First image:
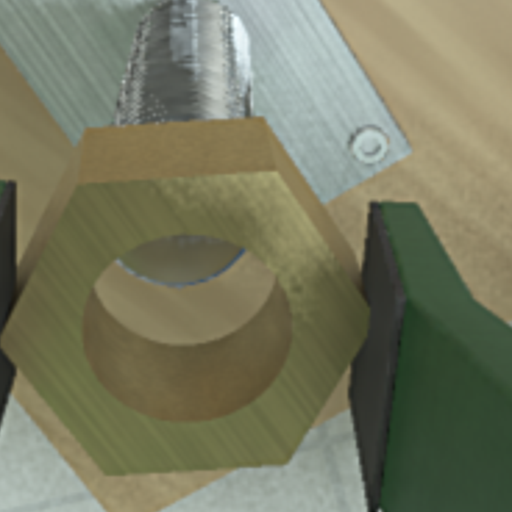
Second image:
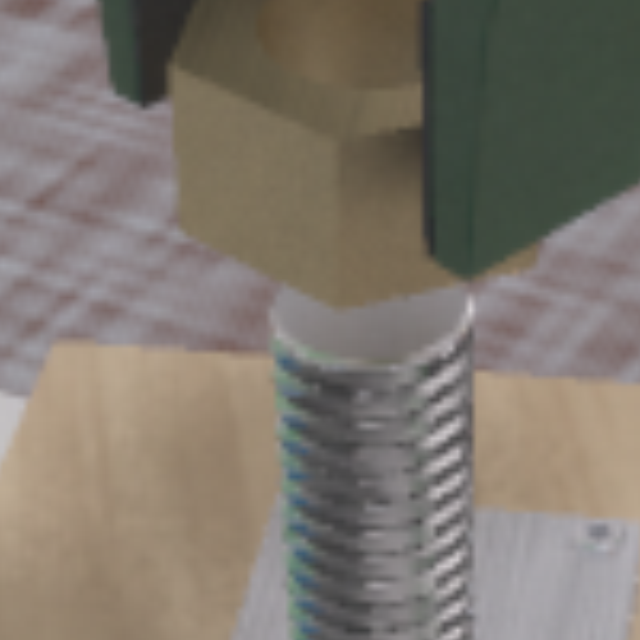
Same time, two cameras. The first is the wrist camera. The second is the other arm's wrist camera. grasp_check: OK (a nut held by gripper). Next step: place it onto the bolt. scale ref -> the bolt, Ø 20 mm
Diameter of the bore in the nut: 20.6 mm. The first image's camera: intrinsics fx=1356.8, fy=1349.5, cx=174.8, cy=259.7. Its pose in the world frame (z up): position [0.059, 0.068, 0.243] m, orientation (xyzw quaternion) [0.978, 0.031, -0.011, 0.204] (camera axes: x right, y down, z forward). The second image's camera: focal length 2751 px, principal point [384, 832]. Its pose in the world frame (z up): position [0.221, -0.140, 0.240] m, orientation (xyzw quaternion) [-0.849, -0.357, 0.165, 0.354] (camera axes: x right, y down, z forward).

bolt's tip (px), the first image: [175, 213]
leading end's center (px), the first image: [183, 261]
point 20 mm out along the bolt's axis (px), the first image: [168, 284]
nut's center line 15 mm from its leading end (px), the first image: [186, 322]
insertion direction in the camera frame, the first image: [0.03, -0.40, 0.92]
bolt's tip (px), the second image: [370, 304]
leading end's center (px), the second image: [373, 195]
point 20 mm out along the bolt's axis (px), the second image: [364, 114]
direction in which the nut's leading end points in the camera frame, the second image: [-0.01, 0.69, 0.72]
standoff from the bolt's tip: 13 mm
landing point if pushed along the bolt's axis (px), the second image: [377, 312]
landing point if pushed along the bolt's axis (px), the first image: [186, 218]
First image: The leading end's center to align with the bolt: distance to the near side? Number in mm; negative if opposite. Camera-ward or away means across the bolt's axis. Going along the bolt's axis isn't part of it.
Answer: 0
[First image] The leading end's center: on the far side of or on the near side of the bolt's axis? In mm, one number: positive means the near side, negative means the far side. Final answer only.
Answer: 0
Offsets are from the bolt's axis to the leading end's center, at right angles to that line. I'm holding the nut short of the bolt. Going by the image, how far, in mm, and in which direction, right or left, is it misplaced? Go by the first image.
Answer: 1 mm, right
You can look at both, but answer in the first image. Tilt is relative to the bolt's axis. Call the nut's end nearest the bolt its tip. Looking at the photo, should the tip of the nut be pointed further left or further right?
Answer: It should be pointed further right.
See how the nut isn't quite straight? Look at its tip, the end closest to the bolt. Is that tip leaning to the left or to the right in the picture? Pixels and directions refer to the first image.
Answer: Left
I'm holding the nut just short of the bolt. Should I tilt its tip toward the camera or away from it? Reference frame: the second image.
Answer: Toward the camera.
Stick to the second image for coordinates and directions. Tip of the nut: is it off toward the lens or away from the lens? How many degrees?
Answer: Away from the lens, 2°
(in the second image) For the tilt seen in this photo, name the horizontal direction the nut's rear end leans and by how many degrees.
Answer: Right, 2°
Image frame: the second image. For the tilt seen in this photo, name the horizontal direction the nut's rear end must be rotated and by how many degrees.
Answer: Left, 2°
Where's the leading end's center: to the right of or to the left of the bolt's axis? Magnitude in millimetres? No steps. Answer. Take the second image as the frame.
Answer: right, 1 mm
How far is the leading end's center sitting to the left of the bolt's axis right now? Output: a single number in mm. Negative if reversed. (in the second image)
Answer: -1
